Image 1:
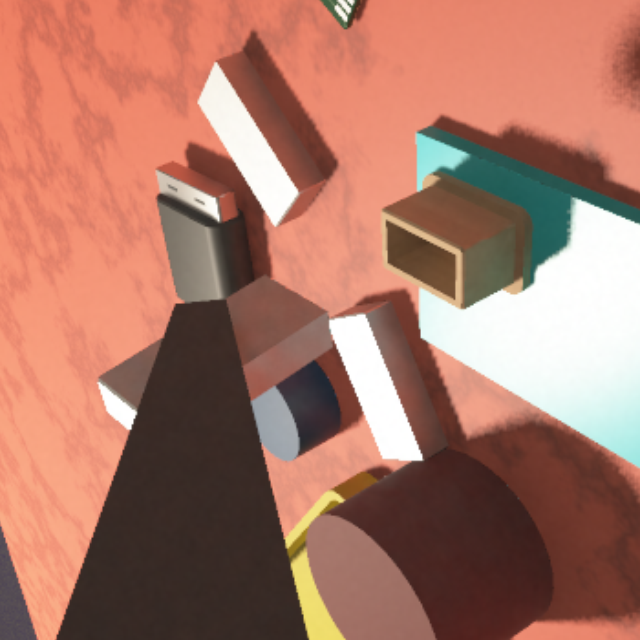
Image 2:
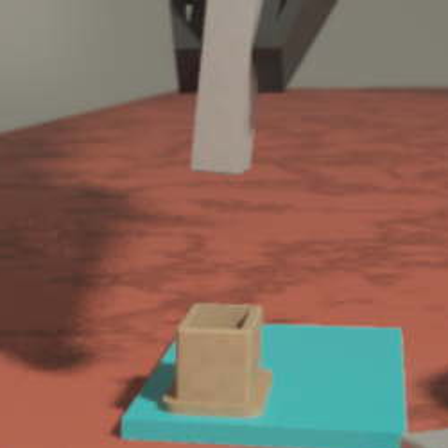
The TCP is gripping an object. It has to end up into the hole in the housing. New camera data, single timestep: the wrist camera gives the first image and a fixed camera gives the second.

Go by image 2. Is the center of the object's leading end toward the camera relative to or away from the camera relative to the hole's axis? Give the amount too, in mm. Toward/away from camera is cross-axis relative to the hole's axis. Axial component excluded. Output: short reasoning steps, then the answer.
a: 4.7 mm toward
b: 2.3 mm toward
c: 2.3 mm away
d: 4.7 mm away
Image 2: tip at (220, 171), hole at (220, 316)
Image 1: tip at (300, 309), hole at (420, 259)
Let g be the gap along the axis, d the offset away from image 2's camera, and s the offset to the right in image 2
s ≈ -0.3 mm
In image 2 it looks 23.1 mm out along the axis: 0.98 g + 0.21 d = 23.1
In image 1 it looks 20.8 mm out along the axis: 0.82 g - 0.49 d + 0.3 s = 20.8
Solving: g = 24.1 mm, d = -2.3 mm
Answer: b
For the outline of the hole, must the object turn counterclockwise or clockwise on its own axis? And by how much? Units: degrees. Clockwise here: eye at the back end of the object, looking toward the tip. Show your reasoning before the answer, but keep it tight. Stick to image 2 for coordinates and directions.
Across its tip, its midline runs from (201, 169) to (241, 173)
Matched to the hole, that would run from (200, 169) to (241, 173)
So it's rolled about 1° clockwise
Answer: Counterclockwise, 1°
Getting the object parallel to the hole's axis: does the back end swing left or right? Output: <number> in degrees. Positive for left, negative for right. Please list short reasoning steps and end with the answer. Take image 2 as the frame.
Tip at (220, 171)
20 mm back along its center line: (234, 40)
If it were straight, that would be at (223, 40)
The difference has a component of 11.7 px right
At about 6.5 px/mm, that's 11.7 / 6.5 = 1.8 mm
Its back end leans asin(1.8 / 20) = 5° that way, so its tip points left
Answer: 5
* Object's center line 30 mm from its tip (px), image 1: (153, 402)
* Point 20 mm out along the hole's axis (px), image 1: (328, 304)
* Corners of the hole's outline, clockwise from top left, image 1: (385, 219), (455, 254), (455, 300), (387, 263)
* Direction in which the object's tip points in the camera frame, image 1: [0.77, -0.51, 0.38]
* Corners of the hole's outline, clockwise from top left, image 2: (201, 305), (252, 306), (241, 328), (186, 327)
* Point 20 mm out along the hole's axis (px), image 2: (222, 195)
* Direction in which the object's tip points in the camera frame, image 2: [-0.07, 0.96, 0.27]
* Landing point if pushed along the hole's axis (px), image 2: (218, 319)
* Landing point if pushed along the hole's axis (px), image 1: (411, 254)
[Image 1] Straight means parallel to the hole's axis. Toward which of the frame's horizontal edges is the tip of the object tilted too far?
Toward the top edge
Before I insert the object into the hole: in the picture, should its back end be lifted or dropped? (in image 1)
Lifted
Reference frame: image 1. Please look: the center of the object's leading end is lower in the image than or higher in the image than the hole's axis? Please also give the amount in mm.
Higher, 1.5 mm
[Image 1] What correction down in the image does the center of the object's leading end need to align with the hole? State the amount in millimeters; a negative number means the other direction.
1.5
